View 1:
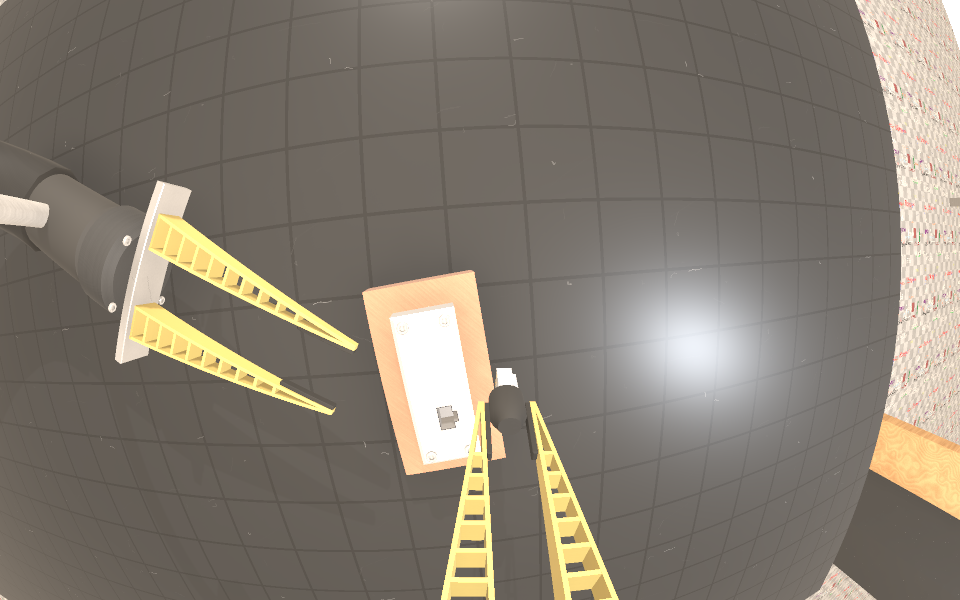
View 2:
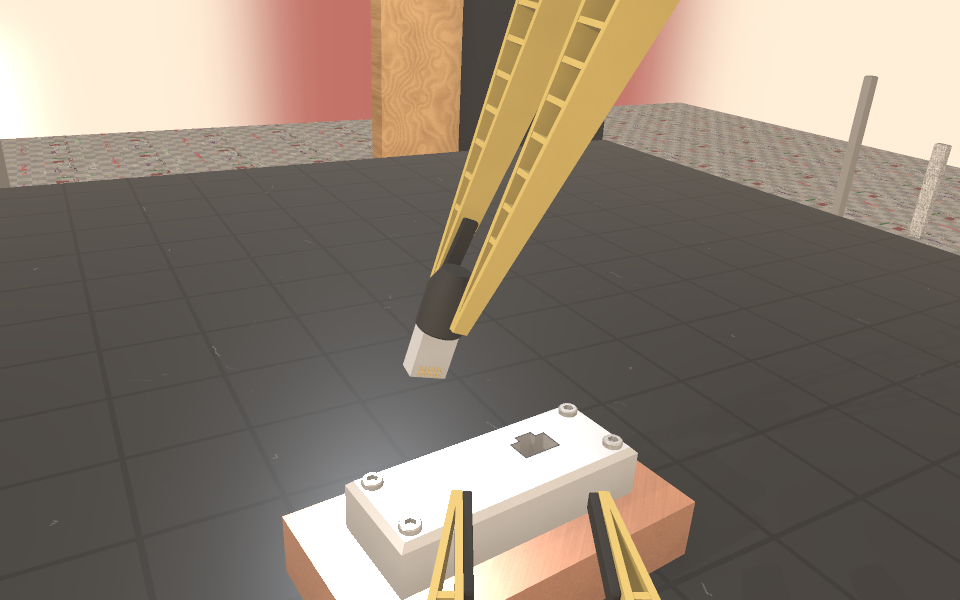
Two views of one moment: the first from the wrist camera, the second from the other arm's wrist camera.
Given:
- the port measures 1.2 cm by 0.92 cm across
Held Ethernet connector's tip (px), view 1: [503, 378]
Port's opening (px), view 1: [446, 417]
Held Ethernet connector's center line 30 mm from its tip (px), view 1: [508, 420]
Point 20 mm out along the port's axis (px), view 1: [447, 435]
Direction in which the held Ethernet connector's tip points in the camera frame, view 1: [-0.03, -0.37, 0.93]
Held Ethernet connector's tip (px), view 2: [423, 372]
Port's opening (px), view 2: [535, 445]
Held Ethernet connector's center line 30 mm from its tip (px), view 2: [453, 283]
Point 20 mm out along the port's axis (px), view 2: [540, 386]
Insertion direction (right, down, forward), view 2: [-0.05, 0.91, 0.41]
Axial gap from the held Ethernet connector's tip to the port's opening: 15.9 mm
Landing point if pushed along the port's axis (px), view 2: [422, 417]
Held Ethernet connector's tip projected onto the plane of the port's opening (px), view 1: [497, 368]

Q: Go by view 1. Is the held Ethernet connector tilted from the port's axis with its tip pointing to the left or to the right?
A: Right

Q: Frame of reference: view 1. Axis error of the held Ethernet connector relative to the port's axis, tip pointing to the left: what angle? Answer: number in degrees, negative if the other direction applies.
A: -7

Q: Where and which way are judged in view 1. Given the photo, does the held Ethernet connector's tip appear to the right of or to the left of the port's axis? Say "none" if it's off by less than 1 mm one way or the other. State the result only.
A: Right

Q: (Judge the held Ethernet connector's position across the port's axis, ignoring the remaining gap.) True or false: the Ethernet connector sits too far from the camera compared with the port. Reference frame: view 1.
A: False

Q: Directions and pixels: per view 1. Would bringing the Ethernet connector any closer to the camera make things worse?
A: Yes

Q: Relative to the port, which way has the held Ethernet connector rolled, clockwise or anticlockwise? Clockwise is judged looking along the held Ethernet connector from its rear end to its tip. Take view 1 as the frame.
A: Clockwise

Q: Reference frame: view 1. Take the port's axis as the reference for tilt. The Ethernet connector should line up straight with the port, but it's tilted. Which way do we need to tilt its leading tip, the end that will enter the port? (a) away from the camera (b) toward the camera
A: a

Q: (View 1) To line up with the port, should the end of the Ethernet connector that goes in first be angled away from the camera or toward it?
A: away

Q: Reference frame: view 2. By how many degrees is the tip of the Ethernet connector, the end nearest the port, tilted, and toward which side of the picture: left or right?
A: 15° to the left
